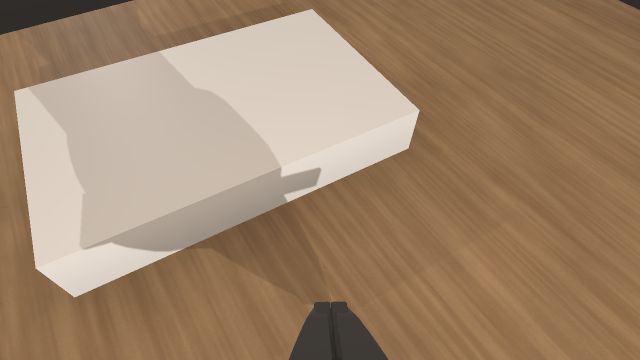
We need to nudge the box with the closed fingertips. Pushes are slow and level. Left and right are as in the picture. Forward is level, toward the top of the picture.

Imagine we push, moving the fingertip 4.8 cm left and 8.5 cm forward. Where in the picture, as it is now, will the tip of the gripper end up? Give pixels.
(240, 158)

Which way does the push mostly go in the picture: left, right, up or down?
up

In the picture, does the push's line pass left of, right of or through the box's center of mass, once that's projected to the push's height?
Through it

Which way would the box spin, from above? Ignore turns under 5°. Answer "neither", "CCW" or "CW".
neither
